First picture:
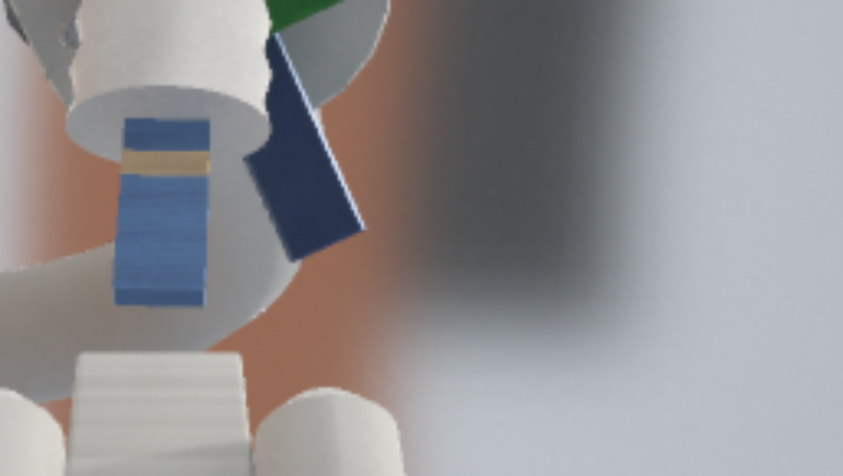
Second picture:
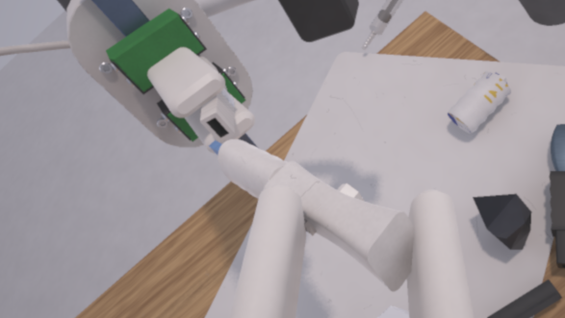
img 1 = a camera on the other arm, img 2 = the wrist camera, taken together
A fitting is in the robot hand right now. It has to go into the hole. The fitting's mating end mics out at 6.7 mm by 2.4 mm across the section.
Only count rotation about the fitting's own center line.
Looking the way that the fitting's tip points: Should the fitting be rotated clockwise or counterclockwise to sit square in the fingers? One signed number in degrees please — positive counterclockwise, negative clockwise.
-36
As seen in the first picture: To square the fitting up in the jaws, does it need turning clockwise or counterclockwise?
counterclockwise
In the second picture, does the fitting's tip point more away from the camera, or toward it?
away
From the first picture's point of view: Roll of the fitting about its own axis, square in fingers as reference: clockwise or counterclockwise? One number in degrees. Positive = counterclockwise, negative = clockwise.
-36
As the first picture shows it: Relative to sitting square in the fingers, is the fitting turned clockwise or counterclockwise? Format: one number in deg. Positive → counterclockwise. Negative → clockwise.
-36
